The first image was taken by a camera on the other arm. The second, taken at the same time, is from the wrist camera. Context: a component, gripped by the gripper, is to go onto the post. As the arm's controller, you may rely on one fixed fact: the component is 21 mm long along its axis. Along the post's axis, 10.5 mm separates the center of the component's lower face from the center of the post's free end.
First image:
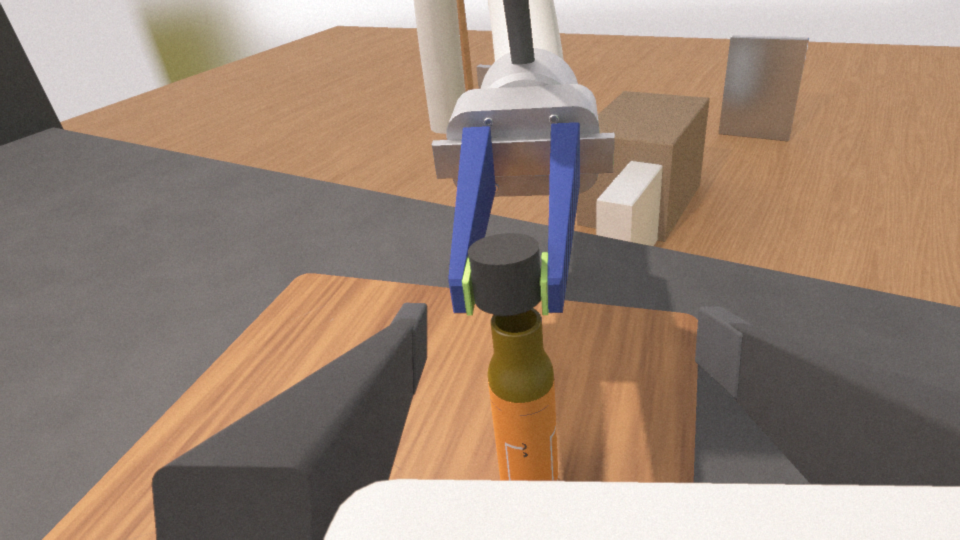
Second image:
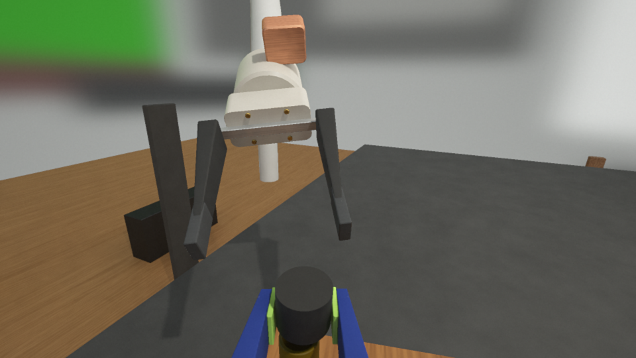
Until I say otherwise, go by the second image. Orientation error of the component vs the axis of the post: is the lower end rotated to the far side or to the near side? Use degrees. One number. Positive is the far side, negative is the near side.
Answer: 6
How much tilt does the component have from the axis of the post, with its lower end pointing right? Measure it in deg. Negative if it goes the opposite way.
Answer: -1
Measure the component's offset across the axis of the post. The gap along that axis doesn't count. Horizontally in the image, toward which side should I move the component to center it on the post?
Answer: The left.
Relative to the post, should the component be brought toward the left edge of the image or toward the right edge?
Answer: It should be brought toward the left edge.
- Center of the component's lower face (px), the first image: (508, 297)
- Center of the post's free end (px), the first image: (516, 319)
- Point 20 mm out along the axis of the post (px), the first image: (512, 277)
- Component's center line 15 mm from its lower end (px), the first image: (504, 263)
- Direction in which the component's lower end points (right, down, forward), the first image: [0.11, 0.88, 0.46]
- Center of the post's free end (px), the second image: (299, 335)
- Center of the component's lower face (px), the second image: (303, 319)
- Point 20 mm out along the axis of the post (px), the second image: (298, 303)
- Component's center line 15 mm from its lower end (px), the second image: (304, 296)
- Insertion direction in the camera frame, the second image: [-0.01, 0.94, 0.33]
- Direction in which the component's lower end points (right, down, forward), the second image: [-0.04, 0.91, 0.42]
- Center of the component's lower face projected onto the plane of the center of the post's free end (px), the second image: (303, 336)
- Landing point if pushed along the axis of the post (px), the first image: (510, 319)
